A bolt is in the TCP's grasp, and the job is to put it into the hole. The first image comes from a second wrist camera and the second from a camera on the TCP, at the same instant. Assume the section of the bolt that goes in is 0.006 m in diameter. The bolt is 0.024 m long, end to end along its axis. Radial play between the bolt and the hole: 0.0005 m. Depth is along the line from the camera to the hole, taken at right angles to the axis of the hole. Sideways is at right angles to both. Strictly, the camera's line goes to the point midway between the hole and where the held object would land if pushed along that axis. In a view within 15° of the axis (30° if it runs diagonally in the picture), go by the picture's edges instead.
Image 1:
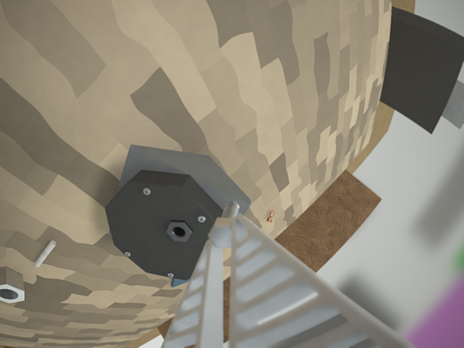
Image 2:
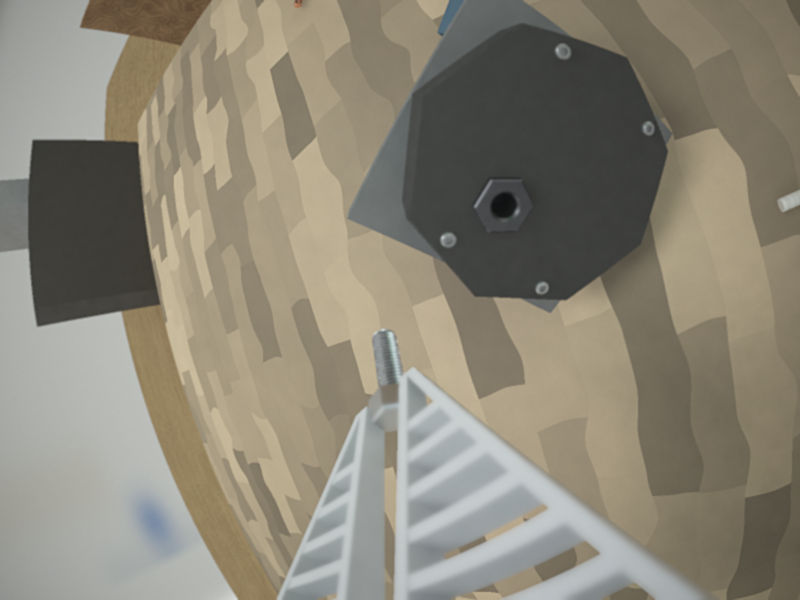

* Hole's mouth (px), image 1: (178, 232)
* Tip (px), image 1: (232, 207)
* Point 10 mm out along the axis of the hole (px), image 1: (173, 243)
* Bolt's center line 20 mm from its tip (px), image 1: (224, 231)
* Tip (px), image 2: (383, 337)
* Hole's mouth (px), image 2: (505, 206)
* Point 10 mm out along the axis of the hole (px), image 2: (519, 220)
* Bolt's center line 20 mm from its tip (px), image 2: (395, 404)
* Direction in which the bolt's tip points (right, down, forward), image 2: [-0.15, -0.61, 0.78]
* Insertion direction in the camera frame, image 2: [-0.07, -0.54, 0.84]
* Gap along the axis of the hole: 15 mm
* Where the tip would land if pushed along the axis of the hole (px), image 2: (381, 304)
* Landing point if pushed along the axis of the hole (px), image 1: (234, 191)
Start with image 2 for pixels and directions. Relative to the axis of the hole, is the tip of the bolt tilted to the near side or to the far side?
Near side
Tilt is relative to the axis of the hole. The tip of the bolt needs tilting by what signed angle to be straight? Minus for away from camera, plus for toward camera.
-7°
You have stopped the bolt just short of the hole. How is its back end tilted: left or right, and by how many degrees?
Right, 2°
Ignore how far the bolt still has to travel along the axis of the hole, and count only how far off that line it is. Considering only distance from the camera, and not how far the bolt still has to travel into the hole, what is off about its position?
It is too far from the camera
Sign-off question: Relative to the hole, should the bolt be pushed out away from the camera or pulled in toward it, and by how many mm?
In toward the camera, 14 mm
